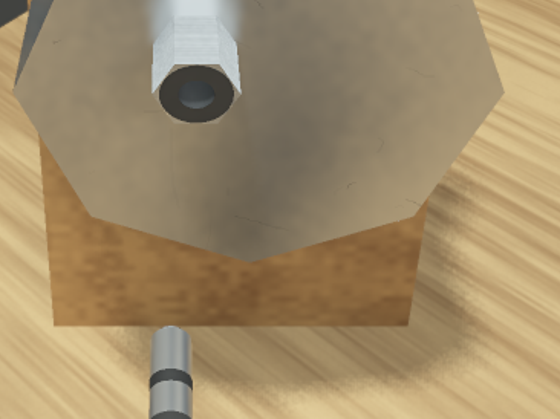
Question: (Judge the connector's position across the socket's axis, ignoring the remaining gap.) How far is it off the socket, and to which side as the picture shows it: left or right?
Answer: 2.9 mm to the left
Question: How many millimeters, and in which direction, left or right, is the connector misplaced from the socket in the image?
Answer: 2.9 mm, left
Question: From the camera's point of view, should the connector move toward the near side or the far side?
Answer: Toward the far side.
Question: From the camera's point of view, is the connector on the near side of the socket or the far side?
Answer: The near side.
